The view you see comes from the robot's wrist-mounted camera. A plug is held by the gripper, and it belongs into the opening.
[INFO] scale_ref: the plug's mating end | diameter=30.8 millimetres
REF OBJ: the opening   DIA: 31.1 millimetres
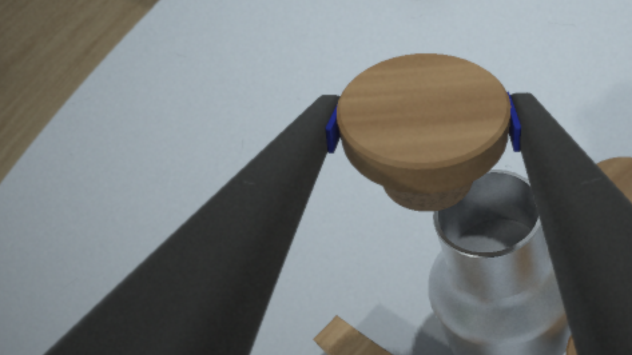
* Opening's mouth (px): (488, 210)
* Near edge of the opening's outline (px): (500, 250)
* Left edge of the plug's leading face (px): (381, 180)
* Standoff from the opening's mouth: 20 mm
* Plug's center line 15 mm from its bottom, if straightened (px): (416, 139)
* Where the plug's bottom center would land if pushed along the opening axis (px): (439, 216)

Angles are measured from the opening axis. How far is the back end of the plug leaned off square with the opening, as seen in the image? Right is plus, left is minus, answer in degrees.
9°

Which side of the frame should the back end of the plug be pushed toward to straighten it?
Left

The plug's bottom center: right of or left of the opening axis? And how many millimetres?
15 mm left
